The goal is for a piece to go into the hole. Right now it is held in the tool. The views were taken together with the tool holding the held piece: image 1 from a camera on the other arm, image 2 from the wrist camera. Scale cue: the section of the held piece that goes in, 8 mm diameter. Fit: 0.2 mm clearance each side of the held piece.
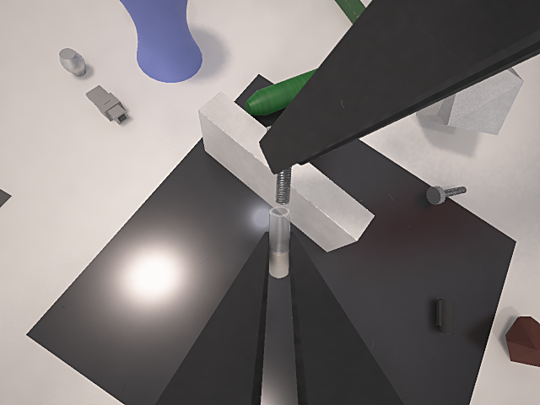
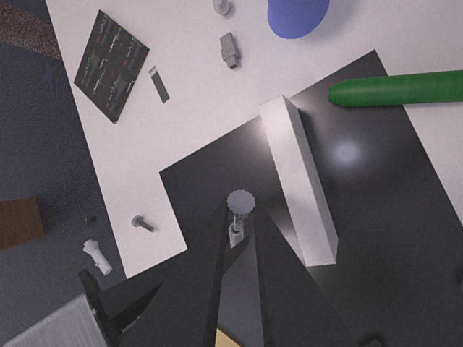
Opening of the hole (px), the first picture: [279, 211]
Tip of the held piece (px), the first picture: [282, 202]
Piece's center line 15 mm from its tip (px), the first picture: [283, 175]
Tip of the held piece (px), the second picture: [238, 226]
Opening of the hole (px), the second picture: [236, 228]
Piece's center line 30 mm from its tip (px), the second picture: [240, 208]
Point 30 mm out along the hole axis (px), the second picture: [235, 211]
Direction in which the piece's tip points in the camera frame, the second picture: [-0.04, 0.60, 0.80]
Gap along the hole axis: 5.0 mm
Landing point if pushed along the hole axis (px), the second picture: [238, 229]
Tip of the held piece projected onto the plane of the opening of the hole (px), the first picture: [282, 210]
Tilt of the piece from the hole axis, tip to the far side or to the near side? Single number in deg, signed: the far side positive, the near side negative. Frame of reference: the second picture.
0
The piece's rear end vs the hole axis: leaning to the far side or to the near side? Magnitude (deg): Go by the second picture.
0 degrees
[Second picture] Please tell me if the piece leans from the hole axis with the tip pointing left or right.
Left
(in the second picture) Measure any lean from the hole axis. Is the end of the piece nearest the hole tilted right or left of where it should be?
left
